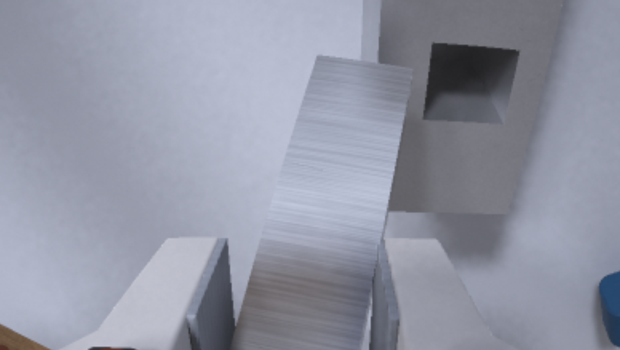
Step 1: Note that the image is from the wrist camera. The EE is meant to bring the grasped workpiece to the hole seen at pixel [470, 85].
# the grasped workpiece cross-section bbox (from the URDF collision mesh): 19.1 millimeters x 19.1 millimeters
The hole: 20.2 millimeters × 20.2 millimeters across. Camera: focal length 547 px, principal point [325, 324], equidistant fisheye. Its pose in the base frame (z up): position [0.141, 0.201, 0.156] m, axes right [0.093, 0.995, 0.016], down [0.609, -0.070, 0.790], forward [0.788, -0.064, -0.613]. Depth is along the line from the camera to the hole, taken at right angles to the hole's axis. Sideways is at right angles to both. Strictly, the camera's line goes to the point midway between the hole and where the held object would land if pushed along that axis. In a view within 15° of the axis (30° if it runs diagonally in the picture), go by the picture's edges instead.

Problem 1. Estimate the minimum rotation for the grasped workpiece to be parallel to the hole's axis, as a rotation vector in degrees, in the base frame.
[-15, -20, 0]
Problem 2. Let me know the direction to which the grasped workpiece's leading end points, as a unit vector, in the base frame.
[-0.33, 0.26, -0.91]
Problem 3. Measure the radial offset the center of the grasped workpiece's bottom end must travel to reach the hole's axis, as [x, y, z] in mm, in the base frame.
[3.4, 24.8, 0.0]
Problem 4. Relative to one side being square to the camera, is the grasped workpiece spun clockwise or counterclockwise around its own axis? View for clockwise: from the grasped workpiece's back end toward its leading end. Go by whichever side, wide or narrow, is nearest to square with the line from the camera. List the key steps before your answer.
Across its leading end, its midline runs from [319, 85] to [408, 99]
Square to the camera, that would run from [319, 82] to [407, 103]
So it's rolled about 7° counterclockwise
Final answer: Counterclockwise
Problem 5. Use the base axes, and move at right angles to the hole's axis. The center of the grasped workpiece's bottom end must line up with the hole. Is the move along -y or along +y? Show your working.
Move right ≈ 22.8 mm, along [-0.28, 0.96, 0.00]
Move to the far side ≈ 10.3 mm, along [0.96, 0.28, 0.00]
y: 22.8 × 0.96 + 10.3 × 0.28 = 24.8 mm
Final answer: +y
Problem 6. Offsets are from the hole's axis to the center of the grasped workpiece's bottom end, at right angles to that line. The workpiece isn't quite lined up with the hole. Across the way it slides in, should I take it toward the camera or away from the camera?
away
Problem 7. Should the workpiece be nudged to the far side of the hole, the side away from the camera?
Yes
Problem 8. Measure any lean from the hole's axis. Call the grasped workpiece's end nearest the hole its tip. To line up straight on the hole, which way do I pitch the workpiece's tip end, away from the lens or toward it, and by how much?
Away from the lens, 15°
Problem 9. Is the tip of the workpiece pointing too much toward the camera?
Yes
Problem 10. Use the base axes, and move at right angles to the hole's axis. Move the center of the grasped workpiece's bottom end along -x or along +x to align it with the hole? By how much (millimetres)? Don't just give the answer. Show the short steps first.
Move right ≈ 22.8 mm, along [-0.28, 0.96, 0.00]
Move to the far side ≈ 10.3 mm, along [0.96, 0.28, 0.00]
x: 22.8 × -0.28 + 10.3 × 0.96 = 3.5 mm
Final answer: 3.5 mm +x
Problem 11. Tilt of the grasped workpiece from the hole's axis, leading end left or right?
Right
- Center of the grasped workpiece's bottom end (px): [363, 92]
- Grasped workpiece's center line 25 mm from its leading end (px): [340, 189]
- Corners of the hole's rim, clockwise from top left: [432, 42], [520, 50], [503, 124], [422, 120]
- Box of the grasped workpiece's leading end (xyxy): [317, 54, 413, 126]
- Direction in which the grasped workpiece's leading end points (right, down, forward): [0.21, -0.94, 0.28]
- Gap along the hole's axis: 7.7 mm
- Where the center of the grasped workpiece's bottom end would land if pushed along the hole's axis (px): [361, 76]
